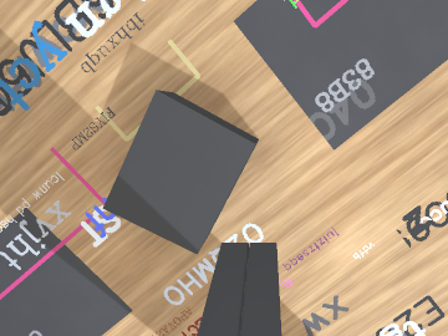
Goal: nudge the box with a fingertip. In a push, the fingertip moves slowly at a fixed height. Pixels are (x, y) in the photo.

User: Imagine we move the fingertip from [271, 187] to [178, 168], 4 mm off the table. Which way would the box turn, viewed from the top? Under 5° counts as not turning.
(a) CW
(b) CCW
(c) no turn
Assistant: c
